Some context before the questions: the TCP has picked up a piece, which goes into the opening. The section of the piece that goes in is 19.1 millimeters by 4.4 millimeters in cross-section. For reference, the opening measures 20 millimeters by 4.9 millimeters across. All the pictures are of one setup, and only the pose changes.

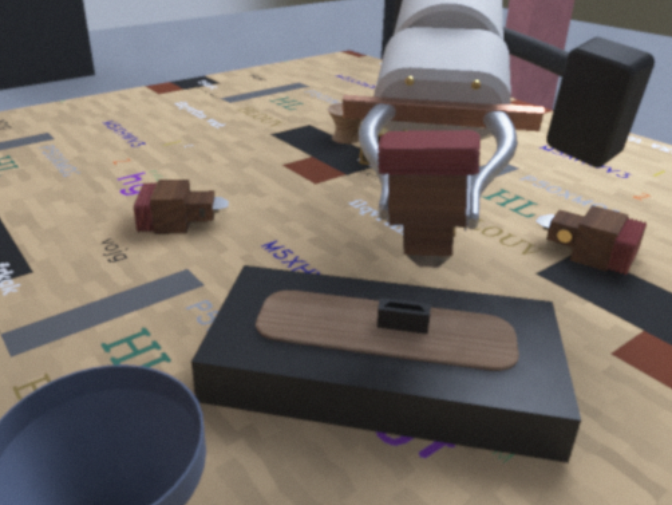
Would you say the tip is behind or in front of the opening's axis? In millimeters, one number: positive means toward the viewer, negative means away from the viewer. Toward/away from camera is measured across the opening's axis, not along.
-6
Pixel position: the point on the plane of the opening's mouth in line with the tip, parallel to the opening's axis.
(424,301)
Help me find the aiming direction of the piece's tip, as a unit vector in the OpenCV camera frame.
[0.10, 0.88, 0.47]

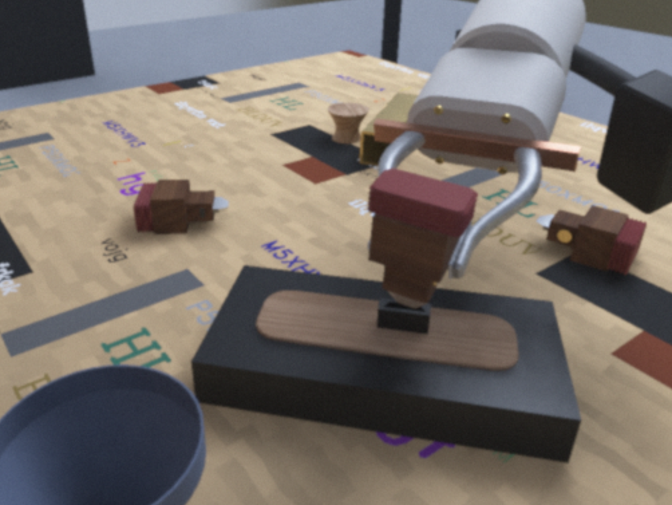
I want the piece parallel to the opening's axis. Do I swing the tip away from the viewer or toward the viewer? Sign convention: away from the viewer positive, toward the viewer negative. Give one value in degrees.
-5
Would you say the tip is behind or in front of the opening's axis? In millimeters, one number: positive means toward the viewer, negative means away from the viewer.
3
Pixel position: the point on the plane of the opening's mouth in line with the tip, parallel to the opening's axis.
(406,310)
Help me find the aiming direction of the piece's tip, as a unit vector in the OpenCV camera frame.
[-0.01, 0.83, 0.56]

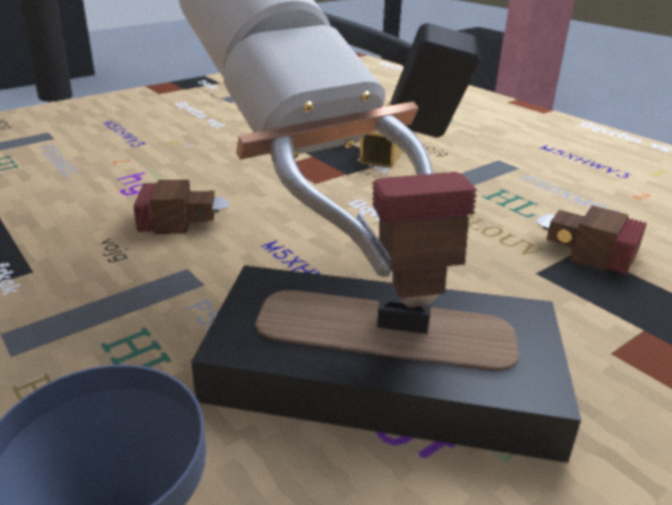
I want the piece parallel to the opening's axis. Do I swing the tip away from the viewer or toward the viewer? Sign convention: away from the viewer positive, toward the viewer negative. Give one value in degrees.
1
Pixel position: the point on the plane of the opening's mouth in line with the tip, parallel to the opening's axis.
(417,307)
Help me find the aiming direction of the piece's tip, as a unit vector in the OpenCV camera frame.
[0.04, 0.89, 0.45]

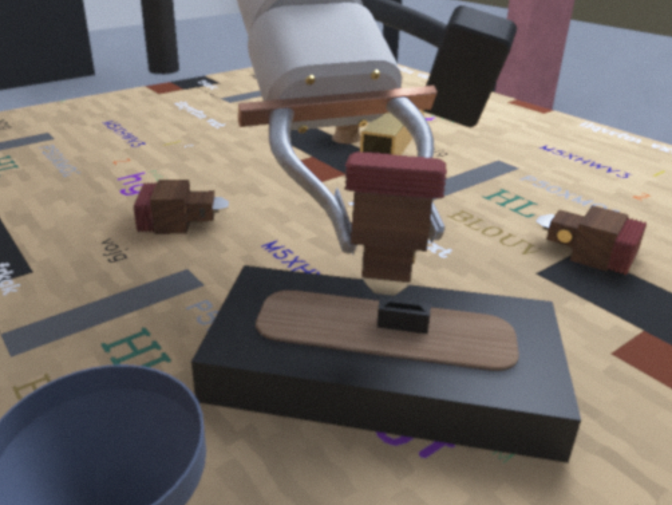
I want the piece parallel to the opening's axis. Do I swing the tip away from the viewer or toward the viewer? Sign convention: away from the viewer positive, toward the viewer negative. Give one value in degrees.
7
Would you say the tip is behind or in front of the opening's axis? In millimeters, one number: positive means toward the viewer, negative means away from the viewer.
7
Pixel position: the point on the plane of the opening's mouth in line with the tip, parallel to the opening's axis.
(383,313)
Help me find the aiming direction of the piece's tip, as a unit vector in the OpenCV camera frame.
[-0.03, 0.93, 0.37]

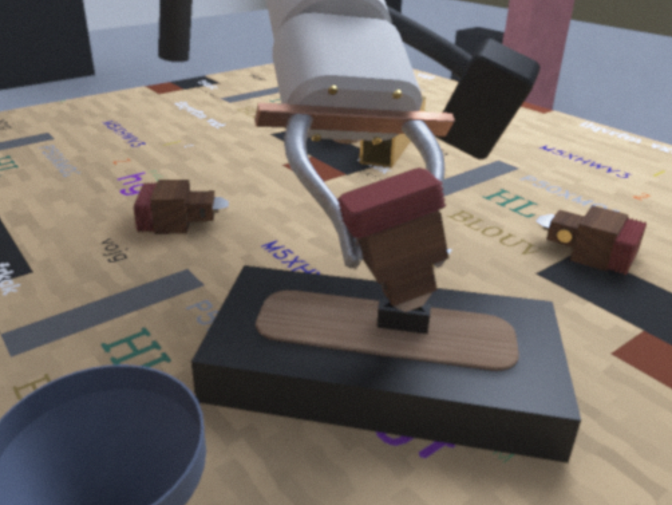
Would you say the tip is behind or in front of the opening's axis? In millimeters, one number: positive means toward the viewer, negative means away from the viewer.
5
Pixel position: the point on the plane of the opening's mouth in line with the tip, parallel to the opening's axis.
(412,314)
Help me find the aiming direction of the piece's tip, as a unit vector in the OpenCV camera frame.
[0.26, 0.85, 0.46]

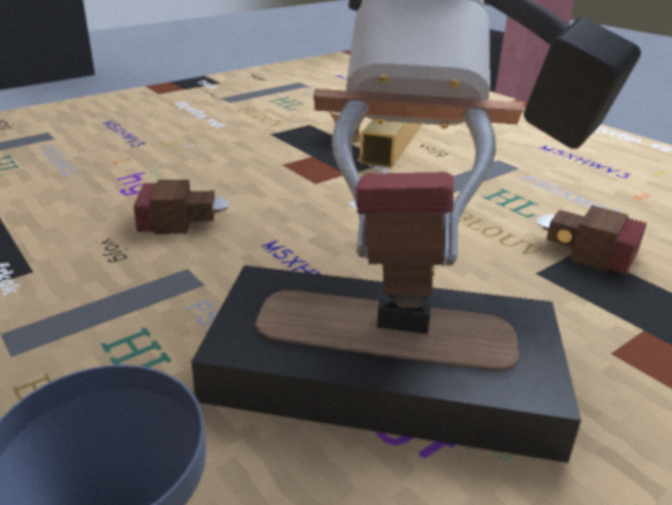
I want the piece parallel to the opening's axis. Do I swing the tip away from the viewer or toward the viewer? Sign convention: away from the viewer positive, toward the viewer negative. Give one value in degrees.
5
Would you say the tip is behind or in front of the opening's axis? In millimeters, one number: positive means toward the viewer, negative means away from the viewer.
1
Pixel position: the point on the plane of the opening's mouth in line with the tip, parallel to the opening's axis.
(409,308)
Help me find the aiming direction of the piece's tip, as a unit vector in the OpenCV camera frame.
[0.10, 0.92, 0.38]

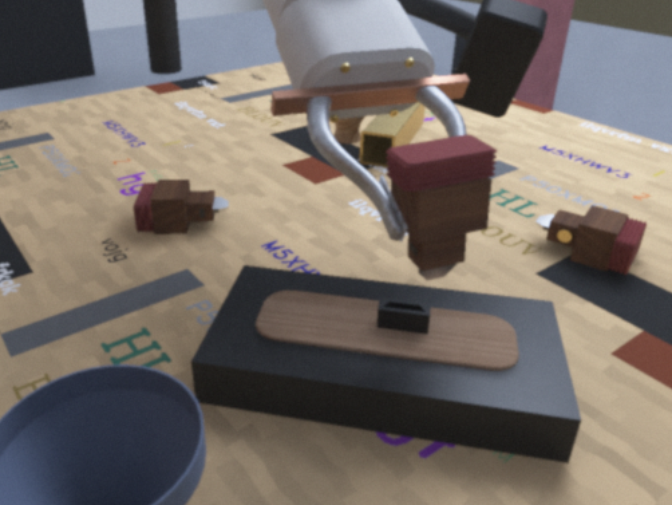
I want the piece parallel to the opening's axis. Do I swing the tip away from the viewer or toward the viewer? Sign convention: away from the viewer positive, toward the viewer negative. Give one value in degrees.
0
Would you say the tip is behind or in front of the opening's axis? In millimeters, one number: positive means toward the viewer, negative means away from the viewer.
0
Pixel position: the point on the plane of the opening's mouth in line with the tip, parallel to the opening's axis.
(430,310)
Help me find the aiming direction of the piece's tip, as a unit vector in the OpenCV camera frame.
[0.06, 0.88, 0.46]

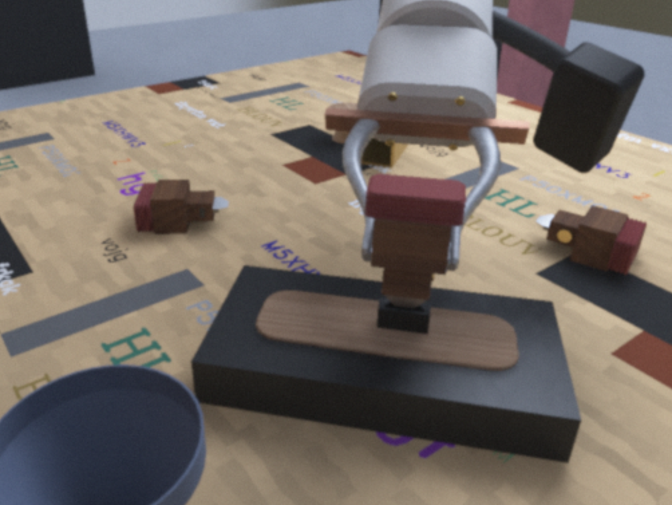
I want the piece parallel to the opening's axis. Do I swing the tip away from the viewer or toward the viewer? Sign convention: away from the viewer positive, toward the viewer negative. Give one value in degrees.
0
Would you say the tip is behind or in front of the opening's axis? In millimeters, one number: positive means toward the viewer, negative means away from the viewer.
0
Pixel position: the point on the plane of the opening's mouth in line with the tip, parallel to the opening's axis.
(404,306)
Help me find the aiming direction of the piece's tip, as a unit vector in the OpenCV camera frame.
[0.00, 0.88, 0.48]
